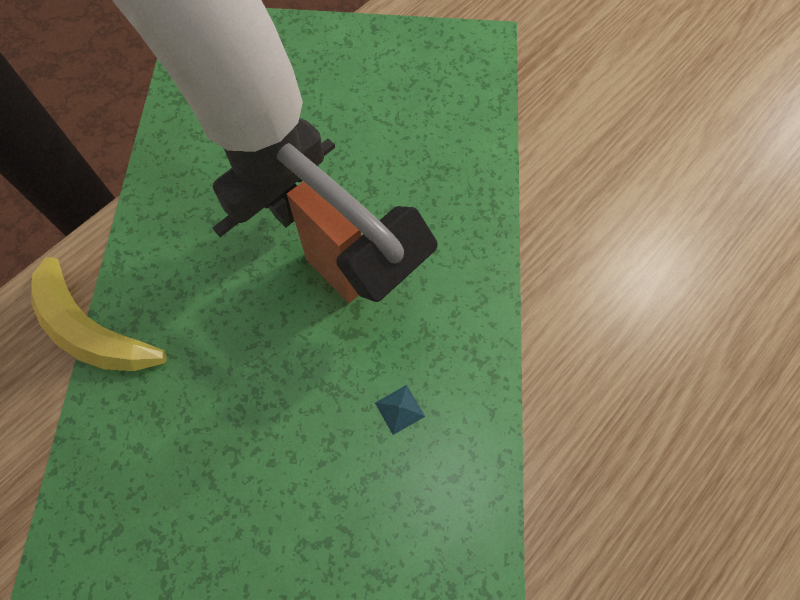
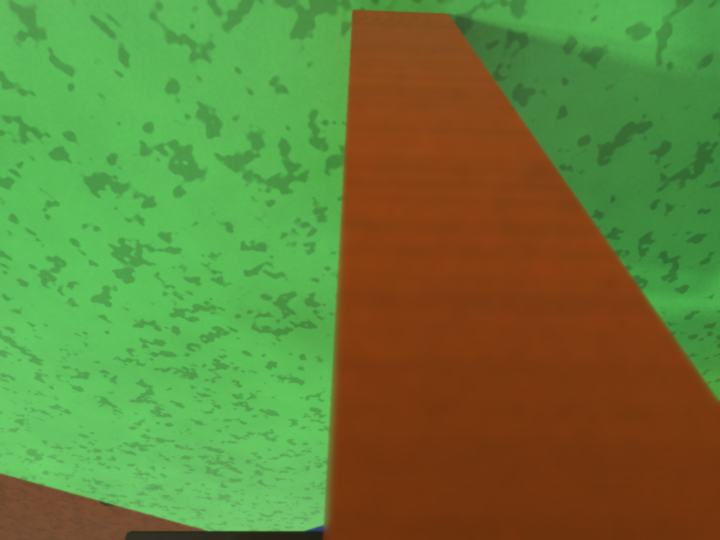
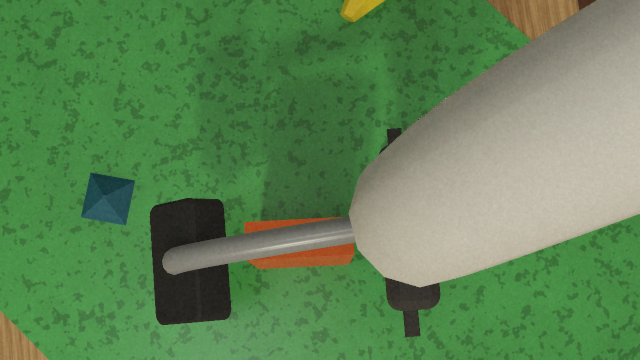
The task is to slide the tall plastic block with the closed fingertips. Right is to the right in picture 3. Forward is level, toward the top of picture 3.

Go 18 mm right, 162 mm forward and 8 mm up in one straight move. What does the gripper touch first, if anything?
Nothing
